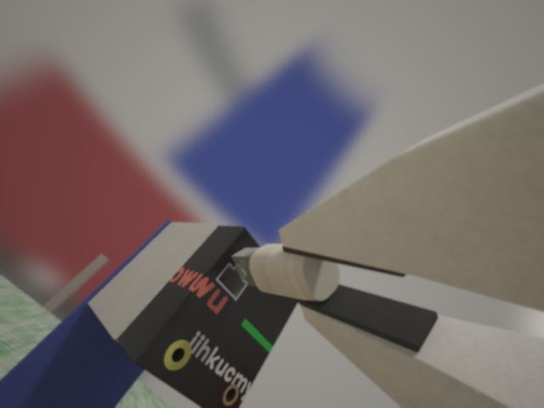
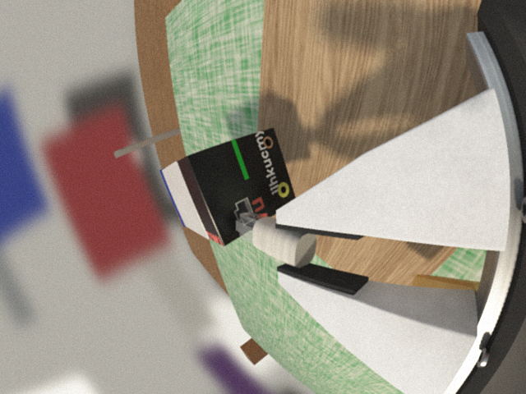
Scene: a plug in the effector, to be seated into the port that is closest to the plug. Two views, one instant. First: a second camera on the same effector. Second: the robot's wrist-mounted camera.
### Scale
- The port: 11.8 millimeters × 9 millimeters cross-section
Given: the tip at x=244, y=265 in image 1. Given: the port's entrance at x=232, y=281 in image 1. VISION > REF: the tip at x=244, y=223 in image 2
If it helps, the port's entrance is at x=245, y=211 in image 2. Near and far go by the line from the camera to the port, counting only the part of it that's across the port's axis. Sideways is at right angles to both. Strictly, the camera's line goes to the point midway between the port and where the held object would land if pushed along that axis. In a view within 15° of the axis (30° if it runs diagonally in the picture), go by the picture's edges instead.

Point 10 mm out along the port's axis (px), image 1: x=248, y=286
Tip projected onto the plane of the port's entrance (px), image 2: x=239, y=222
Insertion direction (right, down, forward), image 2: [-0.60, -0.03, 0.80]
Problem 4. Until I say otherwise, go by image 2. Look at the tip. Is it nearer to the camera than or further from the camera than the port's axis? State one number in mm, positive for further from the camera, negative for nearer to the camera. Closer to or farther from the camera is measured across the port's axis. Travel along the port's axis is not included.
-2.2
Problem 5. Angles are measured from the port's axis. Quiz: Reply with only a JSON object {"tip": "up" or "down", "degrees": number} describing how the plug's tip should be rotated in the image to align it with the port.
{"tip": "down", "degrees": 6.5}
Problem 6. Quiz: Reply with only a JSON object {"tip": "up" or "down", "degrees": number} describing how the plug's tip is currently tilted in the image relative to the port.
{"tip": "up", "degrees": 6.5}
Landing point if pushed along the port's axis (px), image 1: x=236, y=264
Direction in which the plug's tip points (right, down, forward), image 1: [-0.60, 0.15, 0.79]
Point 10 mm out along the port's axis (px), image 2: x=256, y=213
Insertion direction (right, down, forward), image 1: [-0.67, 0.04, 0.74]
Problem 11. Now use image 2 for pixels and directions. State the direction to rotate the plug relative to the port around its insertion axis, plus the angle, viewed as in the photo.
counterclockwise, 20.9°
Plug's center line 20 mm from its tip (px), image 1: x=276, y=268
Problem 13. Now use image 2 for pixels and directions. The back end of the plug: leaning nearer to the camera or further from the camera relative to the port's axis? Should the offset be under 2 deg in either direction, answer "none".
Further
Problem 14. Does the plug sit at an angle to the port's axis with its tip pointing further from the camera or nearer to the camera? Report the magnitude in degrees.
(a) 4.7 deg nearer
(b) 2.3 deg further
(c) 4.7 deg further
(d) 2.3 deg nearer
a
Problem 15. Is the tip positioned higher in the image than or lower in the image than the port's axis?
Lower
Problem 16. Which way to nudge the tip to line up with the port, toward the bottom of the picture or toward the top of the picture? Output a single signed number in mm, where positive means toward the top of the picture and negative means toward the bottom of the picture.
6.3
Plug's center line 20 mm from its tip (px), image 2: x=271, y=235
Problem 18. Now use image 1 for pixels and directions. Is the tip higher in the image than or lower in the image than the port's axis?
Higher
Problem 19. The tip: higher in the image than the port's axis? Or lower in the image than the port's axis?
Higher
